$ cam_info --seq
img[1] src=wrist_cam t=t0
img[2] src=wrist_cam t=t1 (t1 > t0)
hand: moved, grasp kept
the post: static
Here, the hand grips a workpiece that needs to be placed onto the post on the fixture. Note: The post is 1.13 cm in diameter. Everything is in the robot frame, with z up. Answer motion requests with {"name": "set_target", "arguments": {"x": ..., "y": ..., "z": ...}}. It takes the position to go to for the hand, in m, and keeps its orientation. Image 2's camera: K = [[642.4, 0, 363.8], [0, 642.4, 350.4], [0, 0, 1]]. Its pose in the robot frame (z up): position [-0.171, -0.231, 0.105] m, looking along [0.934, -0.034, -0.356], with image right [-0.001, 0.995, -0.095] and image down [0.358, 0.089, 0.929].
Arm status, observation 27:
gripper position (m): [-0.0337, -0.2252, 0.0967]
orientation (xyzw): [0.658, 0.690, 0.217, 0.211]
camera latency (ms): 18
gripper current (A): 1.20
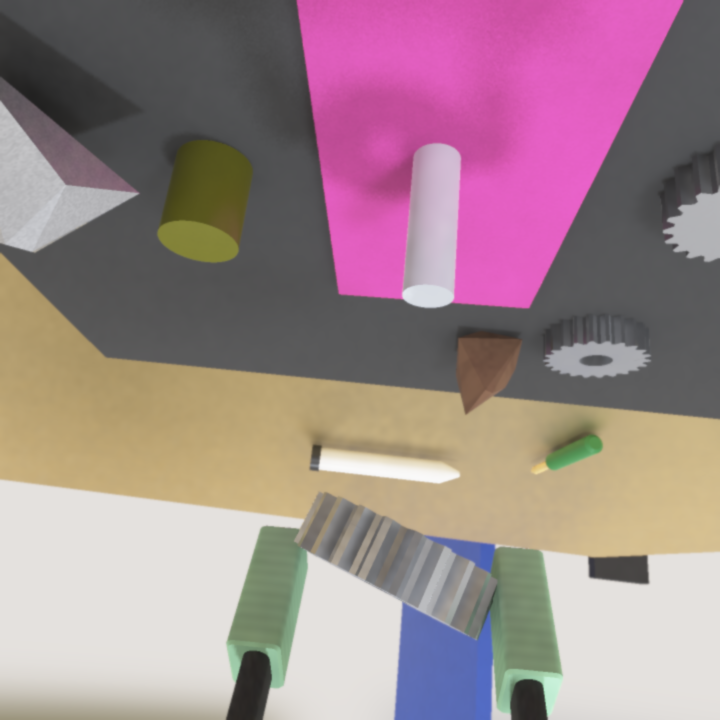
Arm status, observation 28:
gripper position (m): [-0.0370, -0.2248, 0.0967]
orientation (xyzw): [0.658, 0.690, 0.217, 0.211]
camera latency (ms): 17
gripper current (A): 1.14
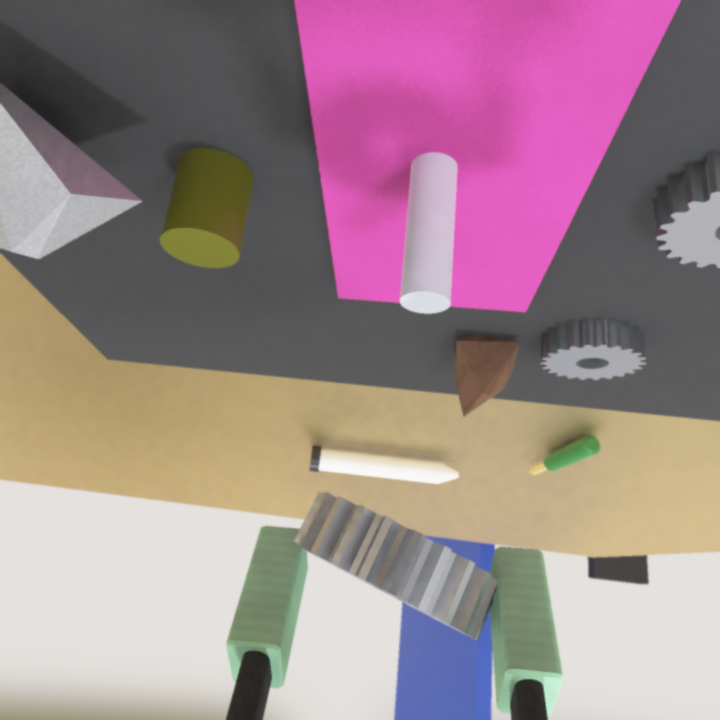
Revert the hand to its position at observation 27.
{"name": "set_target", "arguments": {"x": -0.0337, "y": -0.2252, "z": 0.0967}}
